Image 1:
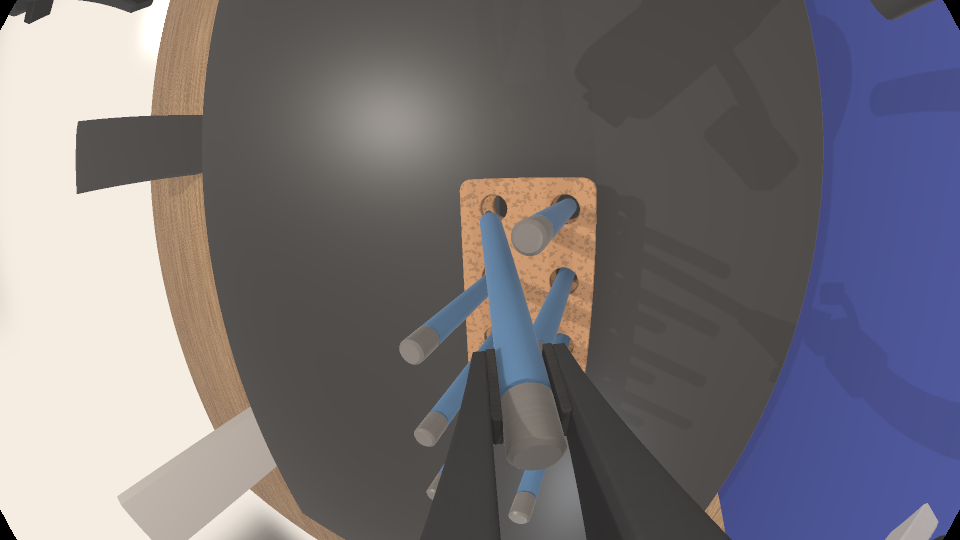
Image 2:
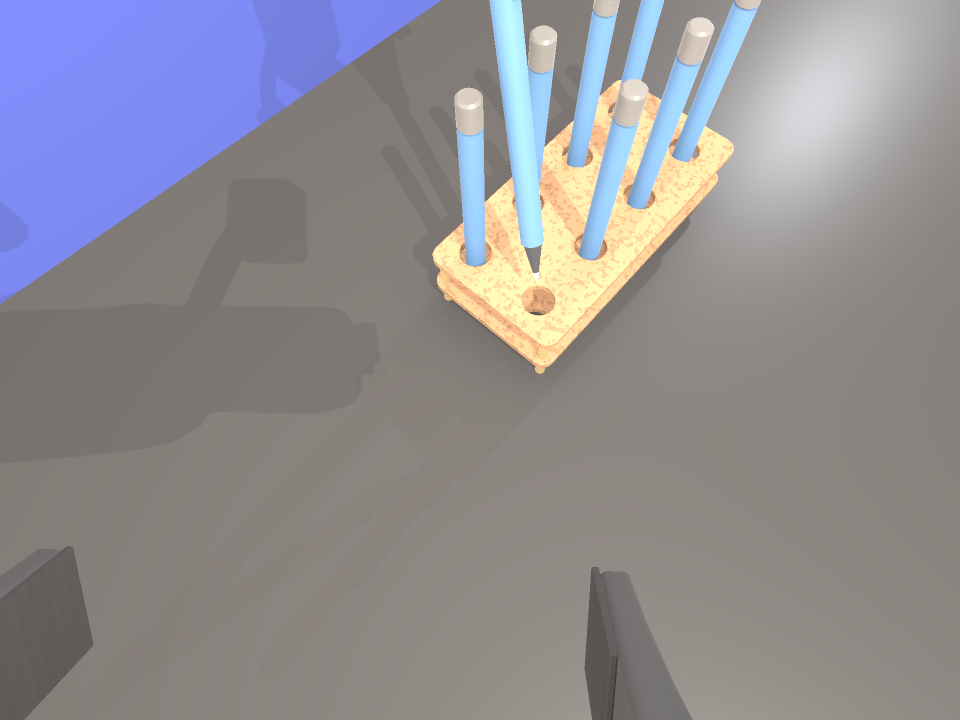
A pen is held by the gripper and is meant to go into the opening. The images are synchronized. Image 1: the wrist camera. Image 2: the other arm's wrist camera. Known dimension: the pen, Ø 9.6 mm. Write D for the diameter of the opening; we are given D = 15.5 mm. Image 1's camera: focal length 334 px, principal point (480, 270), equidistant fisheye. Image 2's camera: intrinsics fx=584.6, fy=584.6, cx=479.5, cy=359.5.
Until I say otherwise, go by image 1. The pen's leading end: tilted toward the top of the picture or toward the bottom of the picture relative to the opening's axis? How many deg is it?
Up, 16 deg
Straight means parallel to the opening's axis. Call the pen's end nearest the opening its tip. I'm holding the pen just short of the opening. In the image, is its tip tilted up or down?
Up
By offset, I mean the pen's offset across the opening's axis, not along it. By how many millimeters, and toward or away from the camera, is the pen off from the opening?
2.1 mm toward the camera.
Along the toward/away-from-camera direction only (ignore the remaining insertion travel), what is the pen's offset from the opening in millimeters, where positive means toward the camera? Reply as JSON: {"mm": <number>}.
{"mm": 2.1}
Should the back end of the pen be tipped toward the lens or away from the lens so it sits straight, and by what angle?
Away from the lens, 19°
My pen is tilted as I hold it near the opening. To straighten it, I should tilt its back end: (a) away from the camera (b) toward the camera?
a
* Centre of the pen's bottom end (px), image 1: (487, 210)
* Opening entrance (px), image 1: (493, 208)
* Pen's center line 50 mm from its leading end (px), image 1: (495, 247)
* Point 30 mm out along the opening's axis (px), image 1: (473, 213)
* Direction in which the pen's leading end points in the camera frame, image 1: [-0.04, -0.44, 0.90]
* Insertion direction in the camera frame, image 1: [0.34, -0.25, 0.90]
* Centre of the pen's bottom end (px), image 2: (536, 280)
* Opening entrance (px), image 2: (538, 299)
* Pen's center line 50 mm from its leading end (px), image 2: (524, 174)
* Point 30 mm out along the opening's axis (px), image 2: (543, 264)
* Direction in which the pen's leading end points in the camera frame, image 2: [0.16, 0.71, 0.69]
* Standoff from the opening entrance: 15.3 mm
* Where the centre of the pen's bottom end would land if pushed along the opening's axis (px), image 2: (534, 297)
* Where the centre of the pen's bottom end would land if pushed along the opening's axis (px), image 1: (496, 207)
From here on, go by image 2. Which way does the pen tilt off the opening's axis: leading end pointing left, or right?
Right
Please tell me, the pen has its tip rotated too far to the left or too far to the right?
Too far to the right.
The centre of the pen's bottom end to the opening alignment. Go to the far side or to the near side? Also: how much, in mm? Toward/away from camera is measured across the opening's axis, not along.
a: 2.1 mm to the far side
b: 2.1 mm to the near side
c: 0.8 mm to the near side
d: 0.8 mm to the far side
c
